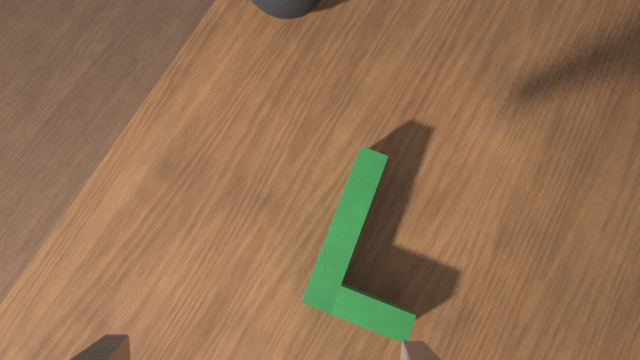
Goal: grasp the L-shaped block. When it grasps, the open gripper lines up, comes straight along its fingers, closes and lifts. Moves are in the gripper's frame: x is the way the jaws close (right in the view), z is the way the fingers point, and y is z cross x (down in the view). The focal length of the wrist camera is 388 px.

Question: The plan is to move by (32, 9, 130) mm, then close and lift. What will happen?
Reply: It's held firmly, and lifts cleanly.
